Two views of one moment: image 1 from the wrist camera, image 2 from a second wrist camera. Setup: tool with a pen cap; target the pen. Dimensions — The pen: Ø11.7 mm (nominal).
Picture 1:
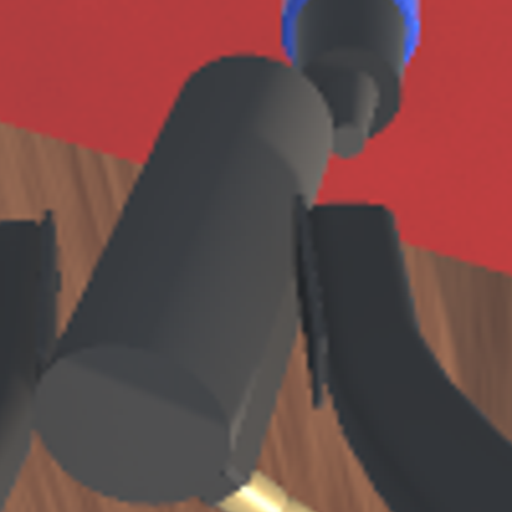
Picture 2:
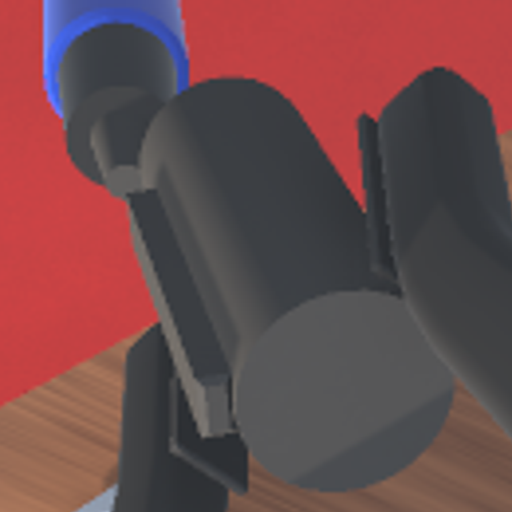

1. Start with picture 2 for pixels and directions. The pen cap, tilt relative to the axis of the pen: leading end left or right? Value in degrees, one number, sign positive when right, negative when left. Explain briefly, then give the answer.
Leading end at (225, 160)
30 mm back along its center line: (300, 305)
If it were straight, that would be at (258, 346)
The difference has a component of 45.9 px right
At about 13.67 px/mm, that's 45.9 / 13.67 = 3.4 mm
Its rear end leans asin(3.4 / 30) = 7° that way, so its leading end points left
So: -7

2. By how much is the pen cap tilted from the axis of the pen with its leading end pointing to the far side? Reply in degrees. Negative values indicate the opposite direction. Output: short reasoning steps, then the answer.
Leading end at (225, 160)
30 mm back along its center line: (300, 305)
If it were straight, that would be at (258, 346)
The difference has a component of 33.8 px to the near side
At about 11.61 px/mm, that's 33.8 / 11.61 = 2.9 mm
Its rear end leans asin(2.9 / 30) = 6° that way, so its leading end points to the far side
So: 6

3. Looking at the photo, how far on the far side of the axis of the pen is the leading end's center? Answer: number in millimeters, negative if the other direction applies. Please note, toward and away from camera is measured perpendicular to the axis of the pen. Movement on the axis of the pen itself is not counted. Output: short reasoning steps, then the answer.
Picture 2: leading end at (225, 160), pen at (126, 182)
Picture 1: leading end at (252, 127), pen at (346, 142)
Let g be the gap along the axis, d the offset away from picture 2's camera, and s the offset to the right in picture 2
s ≈ 8.9 mm
In picture 2 it looks -1.3 mm out along the axis: 0.46 g + 0.89 d - 0.05 s = -1.3
In picture 1 it looks -1.3 mm out along the axis: 0.51 g - 0.63 d - 0.59 s = -1.3
Solving: g = 4.0 mm, d = -3.0 mm
So: -3.0

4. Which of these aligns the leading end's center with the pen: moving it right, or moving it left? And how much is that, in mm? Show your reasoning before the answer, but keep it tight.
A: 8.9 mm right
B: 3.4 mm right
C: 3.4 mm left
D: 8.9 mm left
Leading end at (225, 160), pen at (126, 182)
Gap along the axis ≈ 4.0 mm
Pushed straight on, it lands at (222, 139)
Its miss has a component of 100.9 px right
Scale that way ≈ 11.34 px/mm
Offset = 100.9 / 11.34 = 8.9 mm
So: D
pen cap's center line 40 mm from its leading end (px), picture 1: (145, 393)
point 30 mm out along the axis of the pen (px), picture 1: (341, 332)
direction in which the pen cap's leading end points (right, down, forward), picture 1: [0.24, -0.64, 0.73]
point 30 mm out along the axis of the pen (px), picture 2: (141, 366)
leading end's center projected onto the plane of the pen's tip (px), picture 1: (255, 105)
